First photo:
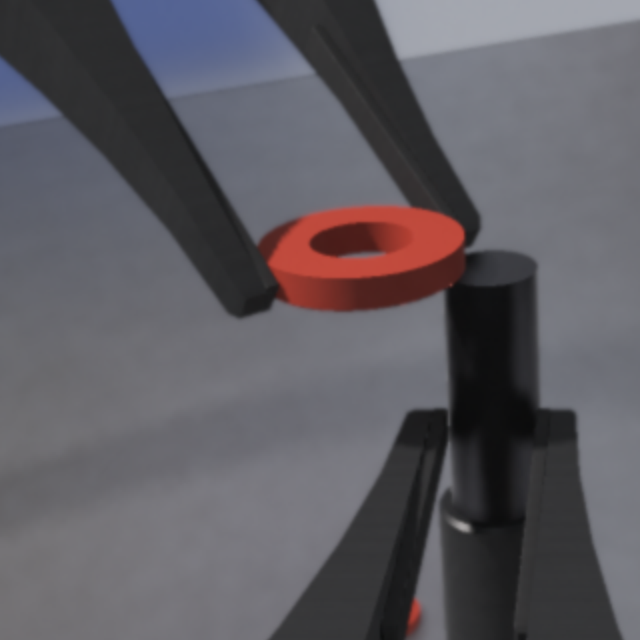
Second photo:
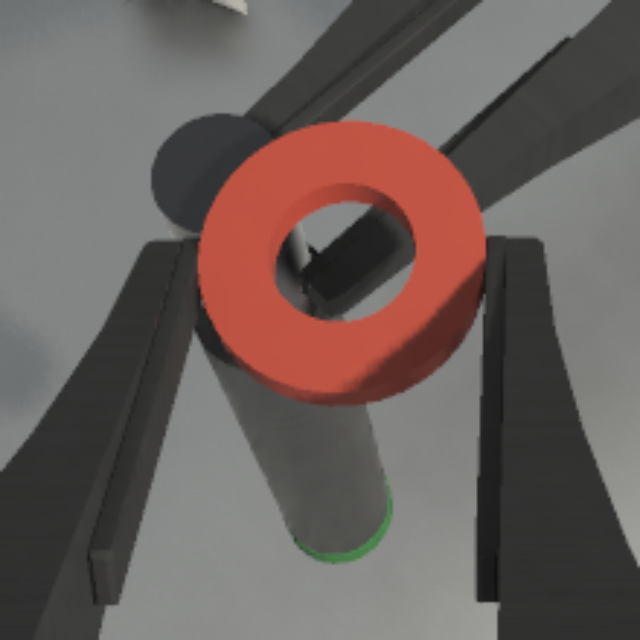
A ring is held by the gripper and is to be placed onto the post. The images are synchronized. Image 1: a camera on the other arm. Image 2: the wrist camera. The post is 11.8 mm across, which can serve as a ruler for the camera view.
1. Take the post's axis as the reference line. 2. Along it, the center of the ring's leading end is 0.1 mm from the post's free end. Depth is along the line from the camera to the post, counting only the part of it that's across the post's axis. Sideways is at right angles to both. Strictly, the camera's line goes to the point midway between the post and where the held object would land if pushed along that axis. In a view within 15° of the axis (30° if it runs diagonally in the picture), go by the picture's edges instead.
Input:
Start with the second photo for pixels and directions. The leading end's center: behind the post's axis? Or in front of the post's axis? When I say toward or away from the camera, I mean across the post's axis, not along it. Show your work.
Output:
The second photo: leading end at x=346, y=269, post at x=216, y=172
The first photo: leading end at x=364, y=271, post at x=489, y=267
Let g be the gap along the axis, d the offset away from the second photo's camera, and s the offset to the right in the second photo
s ≈ 8.3 mm
In the second photo it looks -11.8 mm out along the axis: 0.43 g + 0.9 d - 0.05 s = -11.8
In the first photo it looks 0.1 mm out along the axis: 0.93 g - 0.2 d - 0.31 s = 0.1
Solving: g = 0.1 mm, d = -12.7 mm
Final answer: in front
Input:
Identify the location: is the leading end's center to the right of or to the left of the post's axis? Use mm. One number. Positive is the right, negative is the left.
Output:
8.3
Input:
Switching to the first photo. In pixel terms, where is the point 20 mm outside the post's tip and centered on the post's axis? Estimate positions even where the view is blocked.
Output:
x=484, y=109
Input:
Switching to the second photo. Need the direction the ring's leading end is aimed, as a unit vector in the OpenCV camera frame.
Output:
[-0.01, 0.52, 0.86]
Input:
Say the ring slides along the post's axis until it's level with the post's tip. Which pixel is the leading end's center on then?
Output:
x=346, y=269
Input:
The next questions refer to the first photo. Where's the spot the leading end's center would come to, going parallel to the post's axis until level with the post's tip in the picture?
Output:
x=364, y=272
